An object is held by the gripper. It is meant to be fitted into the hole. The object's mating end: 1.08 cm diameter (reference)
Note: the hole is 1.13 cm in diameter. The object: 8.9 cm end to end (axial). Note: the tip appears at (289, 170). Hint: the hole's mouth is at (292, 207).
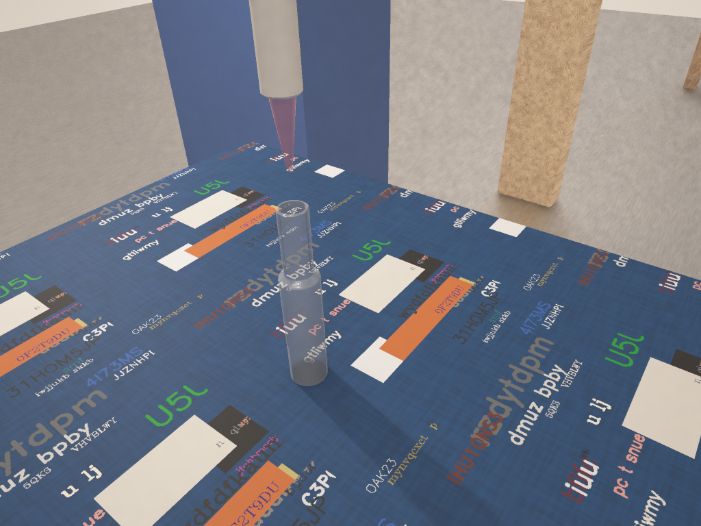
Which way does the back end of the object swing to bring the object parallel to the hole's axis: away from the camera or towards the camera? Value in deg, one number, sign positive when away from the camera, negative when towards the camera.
0
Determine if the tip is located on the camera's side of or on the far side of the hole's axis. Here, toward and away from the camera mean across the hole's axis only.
far side
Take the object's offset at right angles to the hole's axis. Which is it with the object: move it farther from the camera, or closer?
Move it closer to the camera, 6.3 mm.
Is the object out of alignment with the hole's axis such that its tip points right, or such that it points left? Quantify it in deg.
0 degrees
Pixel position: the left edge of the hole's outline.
(278, 208)
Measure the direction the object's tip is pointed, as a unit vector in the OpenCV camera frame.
[0.03, 0.81, 0.58]
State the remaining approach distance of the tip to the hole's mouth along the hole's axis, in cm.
1.36 cm
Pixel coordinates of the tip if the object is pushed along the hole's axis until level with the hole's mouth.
(292, 200)
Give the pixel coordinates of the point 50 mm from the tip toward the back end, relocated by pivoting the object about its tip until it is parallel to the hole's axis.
(276, 41)
